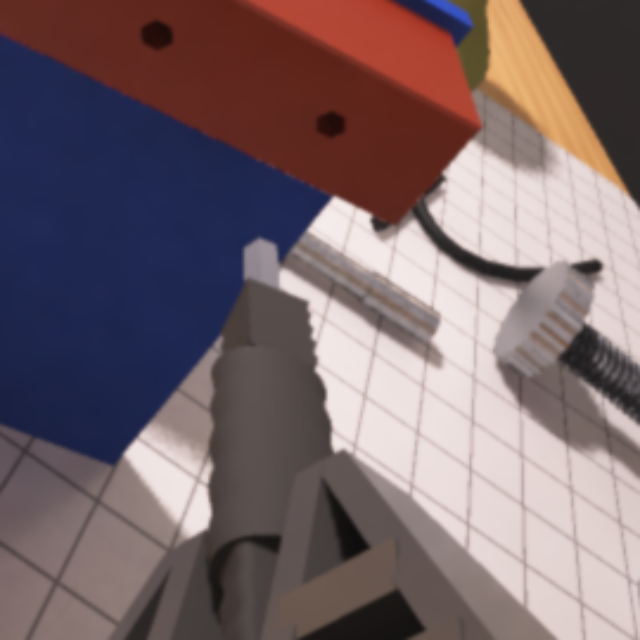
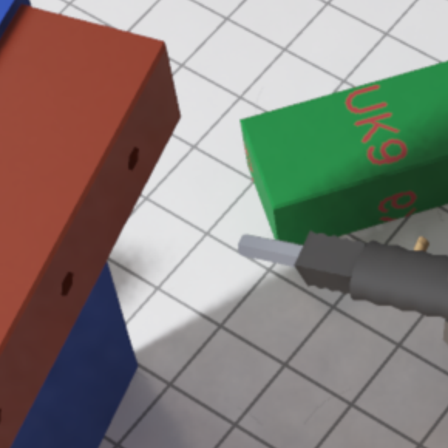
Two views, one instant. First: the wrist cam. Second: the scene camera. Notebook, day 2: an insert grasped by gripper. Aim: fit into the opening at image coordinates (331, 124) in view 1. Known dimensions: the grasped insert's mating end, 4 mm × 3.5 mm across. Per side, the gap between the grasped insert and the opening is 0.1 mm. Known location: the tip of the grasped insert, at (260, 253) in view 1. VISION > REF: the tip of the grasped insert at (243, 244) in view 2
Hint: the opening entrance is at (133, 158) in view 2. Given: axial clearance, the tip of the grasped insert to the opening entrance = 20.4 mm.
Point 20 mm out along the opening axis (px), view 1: (340, 233)
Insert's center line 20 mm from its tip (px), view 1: (268, 370)
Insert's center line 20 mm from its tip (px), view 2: (353, 268)
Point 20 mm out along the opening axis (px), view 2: (251, 190)
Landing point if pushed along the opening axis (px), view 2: (124, 211)
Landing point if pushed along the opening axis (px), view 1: (264, 140)
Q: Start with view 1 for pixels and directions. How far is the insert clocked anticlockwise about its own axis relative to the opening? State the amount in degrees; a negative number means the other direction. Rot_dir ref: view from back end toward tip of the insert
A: +6
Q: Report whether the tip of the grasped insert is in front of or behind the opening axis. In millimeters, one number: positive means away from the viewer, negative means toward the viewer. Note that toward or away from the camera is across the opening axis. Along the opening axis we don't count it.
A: +2.1
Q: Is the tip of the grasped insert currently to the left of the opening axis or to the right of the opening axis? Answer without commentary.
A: Left
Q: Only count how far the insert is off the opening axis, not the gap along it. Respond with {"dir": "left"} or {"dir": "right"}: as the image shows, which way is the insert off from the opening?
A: {"dir": "left"}
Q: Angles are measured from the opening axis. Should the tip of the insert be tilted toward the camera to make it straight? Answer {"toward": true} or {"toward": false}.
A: {"toward": true}
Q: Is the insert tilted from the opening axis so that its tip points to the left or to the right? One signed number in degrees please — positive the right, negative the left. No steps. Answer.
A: -4
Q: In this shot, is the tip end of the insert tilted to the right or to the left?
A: It's tilted to the left.
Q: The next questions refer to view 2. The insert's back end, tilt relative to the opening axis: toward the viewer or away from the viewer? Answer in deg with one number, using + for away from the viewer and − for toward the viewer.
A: -14
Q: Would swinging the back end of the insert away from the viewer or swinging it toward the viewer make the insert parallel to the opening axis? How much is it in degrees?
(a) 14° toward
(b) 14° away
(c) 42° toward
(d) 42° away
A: b
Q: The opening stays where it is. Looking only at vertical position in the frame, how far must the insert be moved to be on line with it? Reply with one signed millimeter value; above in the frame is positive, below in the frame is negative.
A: +8.5 mm
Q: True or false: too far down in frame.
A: True
